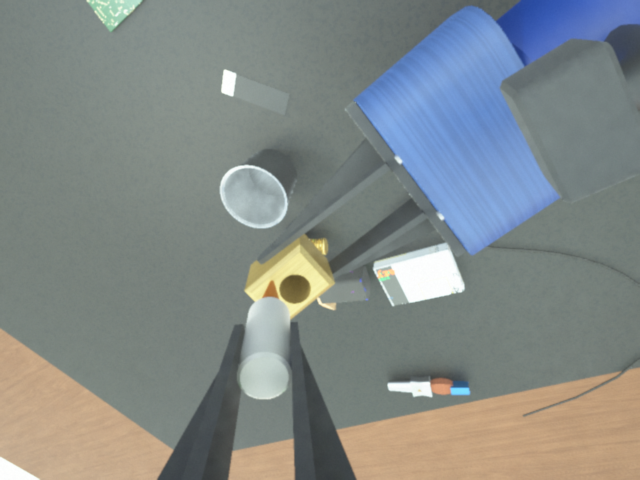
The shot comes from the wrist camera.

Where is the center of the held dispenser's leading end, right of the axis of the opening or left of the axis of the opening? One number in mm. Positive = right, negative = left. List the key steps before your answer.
Tip at (271, 282), opening at (295, 289)
Gap along the axis ≈ 2.6 mm
Pushed straight in, it lands at (272, 280)
Its miss has a component of 22.9 px left
Scale that way ≈ 2.03 px/mm
Offset = 22.9 / 2.03 = 11.3 mm
Final answer: -11.3

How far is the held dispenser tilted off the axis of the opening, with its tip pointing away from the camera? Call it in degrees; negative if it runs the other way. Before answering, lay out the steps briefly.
If it were straight, the held dispenser would be seen about 22° from end-on
It's seen about 22° from end-on
Its tail end leans 22 - 22 = 0°
Final answer: 0

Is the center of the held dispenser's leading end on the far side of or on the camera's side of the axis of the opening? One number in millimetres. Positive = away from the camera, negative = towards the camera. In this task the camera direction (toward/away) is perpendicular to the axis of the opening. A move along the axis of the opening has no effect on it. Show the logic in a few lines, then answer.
Tip at (271, 282), opening at (295, 289)
Gap along the axis ≈ 2.6 mm
Pushed straight in, it lands at (272, 280)
Its miss has a component of 9.1 px towards the camera
Scale that way ≈ 1.88 px/mm
Offset = 9.1 / 1.88 = 4.8 mm
Final answer: -4.8

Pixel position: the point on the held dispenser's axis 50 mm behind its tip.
(267, 335)

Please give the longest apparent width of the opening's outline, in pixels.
32 px

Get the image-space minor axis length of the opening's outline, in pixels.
29 px
